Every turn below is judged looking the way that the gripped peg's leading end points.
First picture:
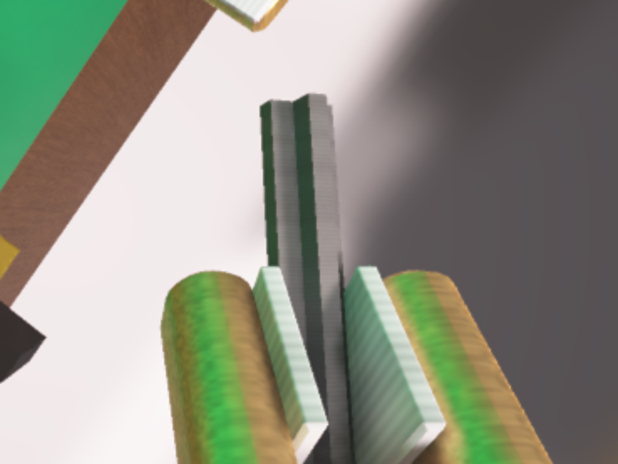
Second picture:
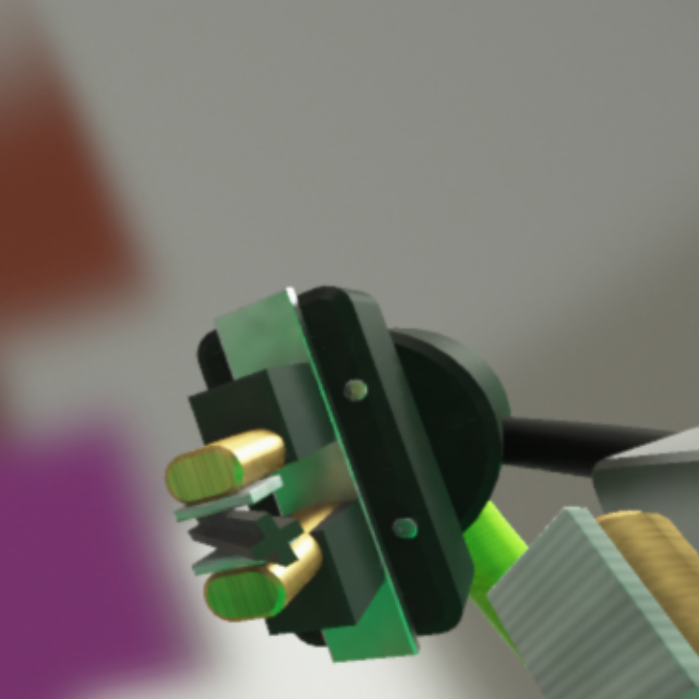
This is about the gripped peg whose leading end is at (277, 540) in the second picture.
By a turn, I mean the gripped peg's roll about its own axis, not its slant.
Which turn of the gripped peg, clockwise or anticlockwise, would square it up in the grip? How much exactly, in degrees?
14° anticlockwise
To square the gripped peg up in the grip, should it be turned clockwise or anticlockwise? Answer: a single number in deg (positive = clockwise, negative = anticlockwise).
-14
